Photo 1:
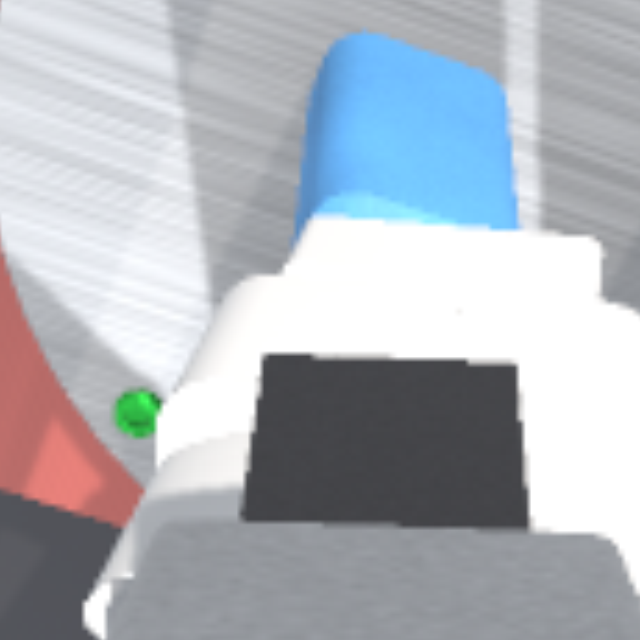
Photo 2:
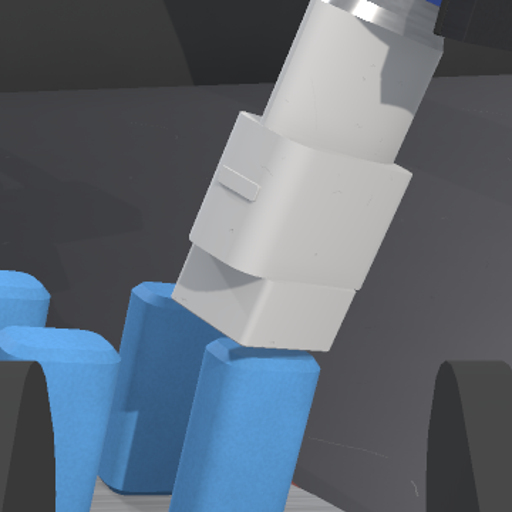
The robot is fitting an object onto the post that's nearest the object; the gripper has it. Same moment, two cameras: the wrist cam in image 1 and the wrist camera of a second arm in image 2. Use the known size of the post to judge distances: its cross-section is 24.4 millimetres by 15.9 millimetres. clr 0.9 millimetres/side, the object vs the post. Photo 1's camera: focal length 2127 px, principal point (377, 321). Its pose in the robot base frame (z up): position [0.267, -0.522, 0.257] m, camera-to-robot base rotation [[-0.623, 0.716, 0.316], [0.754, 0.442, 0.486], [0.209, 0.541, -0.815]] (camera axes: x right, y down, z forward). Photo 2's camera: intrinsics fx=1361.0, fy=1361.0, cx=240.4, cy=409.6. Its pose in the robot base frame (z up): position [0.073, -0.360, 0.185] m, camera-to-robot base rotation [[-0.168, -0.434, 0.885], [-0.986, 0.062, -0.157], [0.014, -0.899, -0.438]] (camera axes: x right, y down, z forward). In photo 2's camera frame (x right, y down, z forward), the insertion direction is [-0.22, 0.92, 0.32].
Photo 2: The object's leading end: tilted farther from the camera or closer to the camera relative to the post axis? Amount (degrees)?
Closer, 1°
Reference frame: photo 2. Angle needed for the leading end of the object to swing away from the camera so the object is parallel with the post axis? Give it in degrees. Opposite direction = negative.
1
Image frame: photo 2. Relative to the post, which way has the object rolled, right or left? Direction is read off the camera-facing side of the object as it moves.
Right
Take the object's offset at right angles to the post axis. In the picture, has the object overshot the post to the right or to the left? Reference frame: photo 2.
It has overshot to the left.
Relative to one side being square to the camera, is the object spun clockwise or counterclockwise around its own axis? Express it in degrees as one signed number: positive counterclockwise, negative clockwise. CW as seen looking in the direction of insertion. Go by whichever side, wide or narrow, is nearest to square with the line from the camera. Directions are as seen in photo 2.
-36
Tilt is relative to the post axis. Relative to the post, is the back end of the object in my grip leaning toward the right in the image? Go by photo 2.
Yes
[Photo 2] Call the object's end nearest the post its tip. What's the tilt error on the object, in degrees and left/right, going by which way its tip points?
10° left
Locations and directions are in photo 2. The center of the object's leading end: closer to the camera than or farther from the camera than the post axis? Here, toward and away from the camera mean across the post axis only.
Closer
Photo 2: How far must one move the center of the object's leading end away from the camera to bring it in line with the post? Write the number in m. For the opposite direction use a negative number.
0.002
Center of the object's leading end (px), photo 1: (448, 326)
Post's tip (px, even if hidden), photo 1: (407, 287)
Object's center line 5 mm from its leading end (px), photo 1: (443, 344)
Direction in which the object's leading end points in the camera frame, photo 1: [0.13, -0.36, 0.92]
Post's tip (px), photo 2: (265, 348)
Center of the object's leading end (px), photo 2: (251, 325)
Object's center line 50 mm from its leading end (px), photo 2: (348, 100)
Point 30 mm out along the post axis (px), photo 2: (298, 212)
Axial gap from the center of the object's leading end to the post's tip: 0.005 m
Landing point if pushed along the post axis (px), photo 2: (245, 347)
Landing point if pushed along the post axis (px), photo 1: (447, 304)
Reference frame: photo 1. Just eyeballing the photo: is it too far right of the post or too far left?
It's too far right.
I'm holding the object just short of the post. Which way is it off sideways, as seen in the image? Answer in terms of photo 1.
Right.
